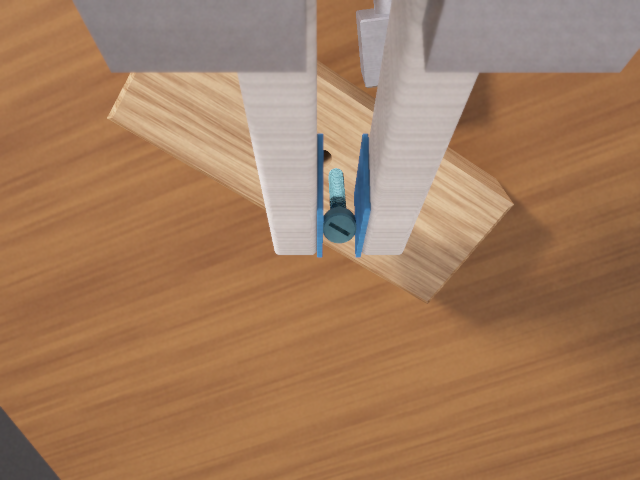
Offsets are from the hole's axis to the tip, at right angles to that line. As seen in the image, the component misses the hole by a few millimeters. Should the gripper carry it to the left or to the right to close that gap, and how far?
To the left, 3.3 mm
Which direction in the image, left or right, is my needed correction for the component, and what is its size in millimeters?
Left, 3.3 mm
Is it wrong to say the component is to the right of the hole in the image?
No
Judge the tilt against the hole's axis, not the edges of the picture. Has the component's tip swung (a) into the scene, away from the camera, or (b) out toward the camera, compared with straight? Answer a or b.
b
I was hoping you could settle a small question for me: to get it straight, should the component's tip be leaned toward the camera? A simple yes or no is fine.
No
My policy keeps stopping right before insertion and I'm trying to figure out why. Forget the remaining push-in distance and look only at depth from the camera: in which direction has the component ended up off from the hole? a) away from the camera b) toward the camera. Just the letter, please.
a
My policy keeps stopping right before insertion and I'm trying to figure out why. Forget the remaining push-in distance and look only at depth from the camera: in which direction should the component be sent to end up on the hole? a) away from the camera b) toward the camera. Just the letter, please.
b
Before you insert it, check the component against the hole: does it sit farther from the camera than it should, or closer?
Farther
